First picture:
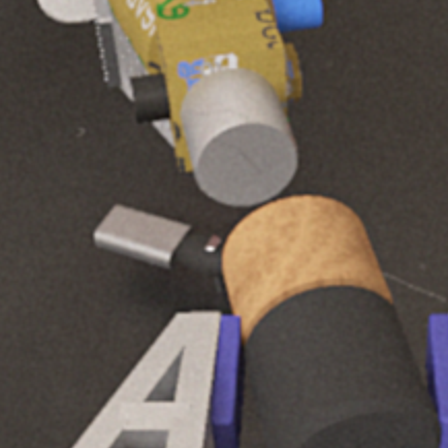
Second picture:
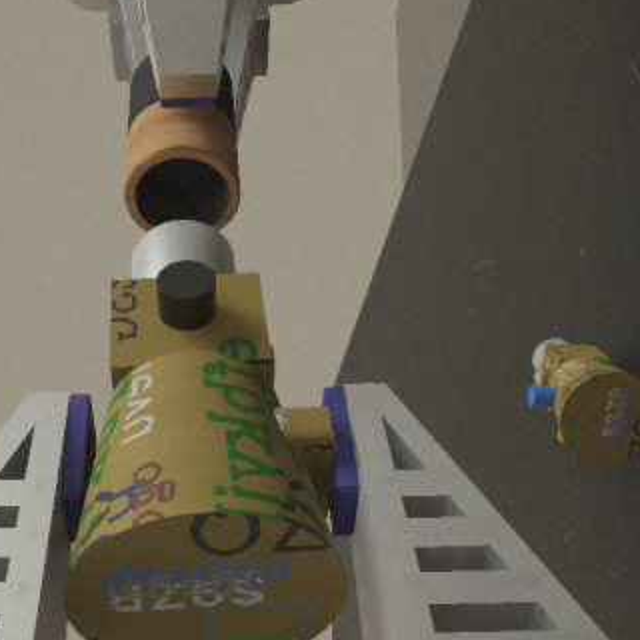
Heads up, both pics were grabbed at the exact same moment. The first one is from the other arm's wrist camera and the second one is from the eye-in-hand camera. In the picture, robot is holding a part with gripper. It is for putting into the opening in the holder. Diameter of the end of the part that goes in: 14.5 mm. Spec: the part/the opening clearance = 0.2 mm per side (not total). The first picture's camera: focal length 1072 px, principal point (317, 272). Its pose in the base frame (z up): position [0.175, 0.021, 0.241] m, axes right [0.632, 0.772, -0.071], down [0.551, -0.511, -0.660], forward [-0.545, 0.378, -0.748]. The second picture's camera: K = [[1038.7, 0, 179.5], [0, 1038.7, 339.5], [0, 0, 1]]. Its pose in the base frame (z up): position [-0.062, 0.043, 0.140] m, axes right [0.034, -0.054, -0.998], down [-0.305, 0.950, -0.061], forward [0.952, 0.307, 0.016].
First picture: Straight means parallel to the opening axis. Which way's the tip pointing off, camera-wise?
Toward the camera.

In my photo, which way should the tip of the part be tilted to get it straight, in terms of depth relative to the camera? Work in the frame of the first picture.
Away from the camera
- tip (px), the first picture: (247, 165)
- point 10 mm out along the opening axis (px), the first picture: (278, 200)
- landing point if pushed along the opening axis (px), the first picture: (273, 255)
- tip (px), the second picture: (182, 259)
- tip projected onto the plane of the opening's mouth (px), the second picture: (182, 183)
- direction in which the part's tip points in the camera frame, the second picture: [-0.04, -0.69, 0.72]

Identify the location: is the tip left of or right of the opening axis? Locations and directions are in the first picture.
left

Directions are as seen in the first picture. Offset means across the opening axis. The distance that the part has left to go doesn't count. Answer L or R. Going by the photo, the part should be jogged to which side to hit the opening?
R
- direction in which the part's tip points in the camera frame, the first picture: [0.23, 0.65, -0.72]
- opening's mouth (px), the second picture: (182, 197)
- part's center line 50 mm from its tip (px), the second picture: (203, 557)
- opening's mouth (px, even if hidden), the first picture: (294, 251)

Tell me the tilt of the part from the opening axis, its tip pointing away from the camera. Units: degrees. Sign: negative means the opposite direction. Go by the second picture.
0
